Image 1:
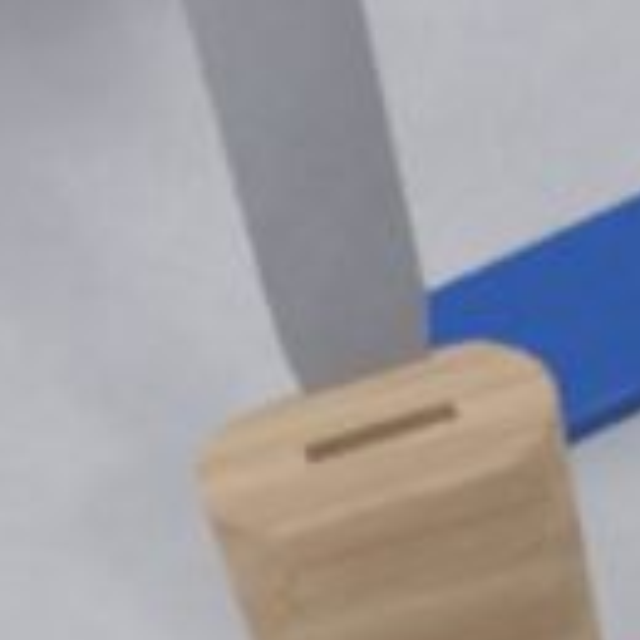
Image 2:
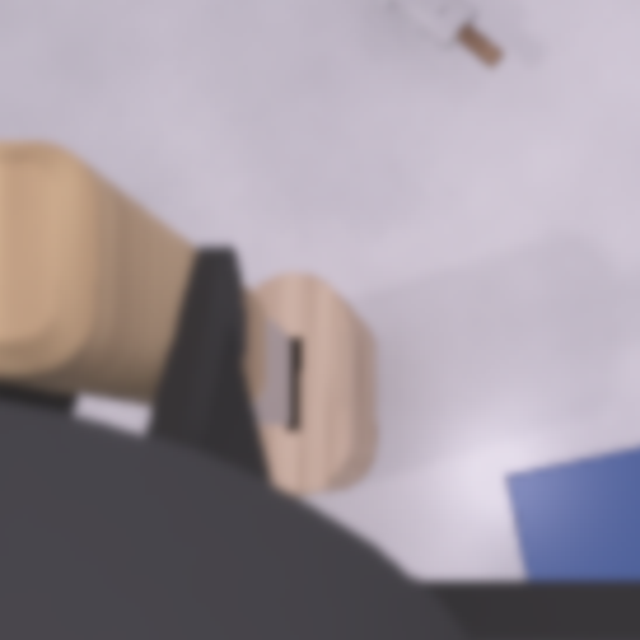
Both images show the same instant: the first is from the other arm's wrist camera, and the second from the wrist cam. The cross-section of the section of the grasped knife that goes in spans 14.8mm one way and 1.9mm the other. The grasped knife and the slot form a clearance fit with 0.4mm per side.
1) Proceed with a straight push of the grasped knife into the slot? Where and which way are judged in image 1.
Yes. It's lined up and straight, so push it straight in.
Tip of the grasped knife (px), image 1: [366, 375]
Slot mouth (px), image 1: [380, 432]
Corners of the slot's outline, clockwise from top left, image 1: [302, 446], [450, 399], [458, 417], [309, 465]
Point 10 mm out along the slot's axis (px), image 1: [363, 363]
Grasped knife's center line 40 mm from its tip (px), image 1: [287, 59]
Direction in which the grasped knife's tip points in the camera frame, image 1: [0.02, 0.65, 0.76]
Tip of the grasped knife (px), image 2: [286, 380]
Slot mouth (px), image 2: [294, 384]
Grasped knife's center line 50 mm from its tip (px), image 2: [230, 356]
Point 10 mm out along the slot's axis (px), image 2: [285, 380]
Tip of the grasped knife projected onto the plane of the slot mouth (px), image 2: [294, 384]
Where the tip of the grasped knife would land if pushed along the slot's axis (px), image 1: [380, 432]
